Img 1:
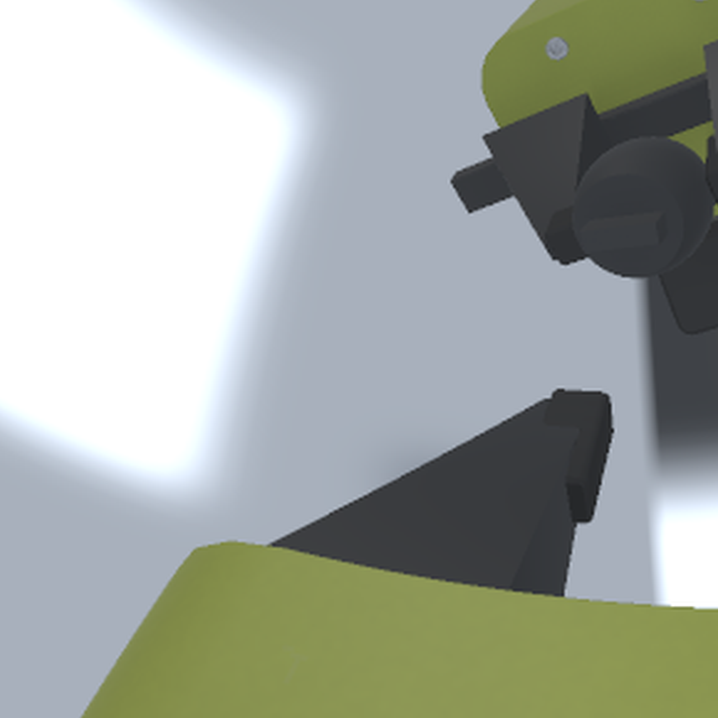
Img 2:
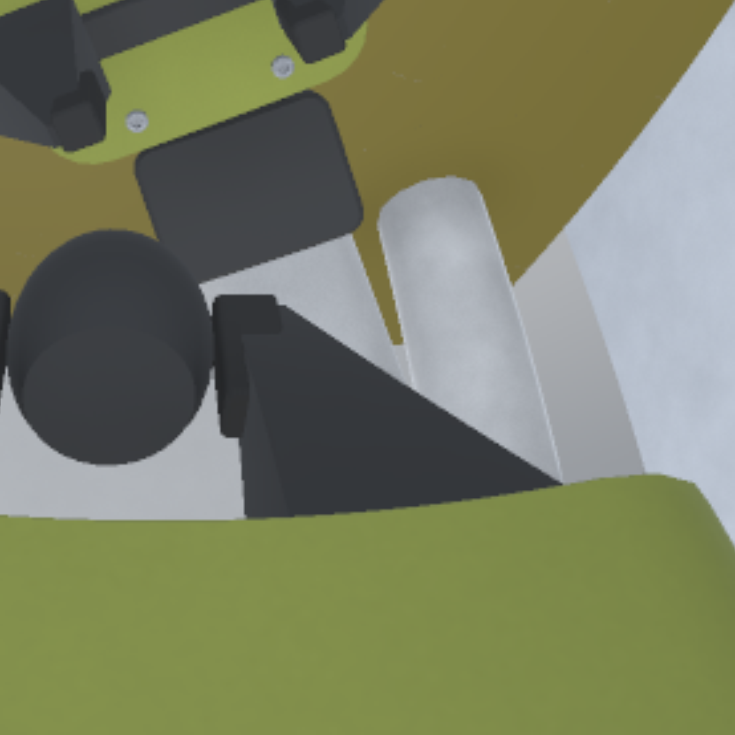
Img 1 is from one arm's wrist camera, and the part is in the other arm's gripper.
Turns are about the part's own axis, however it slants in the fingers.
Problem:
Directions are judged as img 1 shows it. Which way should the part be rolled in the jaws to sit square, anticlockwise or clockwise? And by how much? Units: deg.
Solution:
12 degrees anticlockwise

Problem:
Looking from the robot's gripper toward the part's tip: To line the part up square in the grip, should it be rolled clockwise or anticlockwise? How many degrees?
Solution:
12 degrees clockwise

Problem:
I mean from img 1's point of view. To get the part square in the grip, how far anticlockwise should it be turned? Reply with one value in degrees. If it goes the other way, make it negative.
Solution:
12

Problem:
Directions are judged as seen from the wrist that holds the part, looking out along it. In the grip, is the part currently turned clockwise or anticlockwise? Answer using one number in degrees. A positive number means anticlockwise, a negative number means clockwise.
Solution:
12

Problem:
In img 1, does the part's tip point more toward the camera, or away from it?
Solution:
Toward
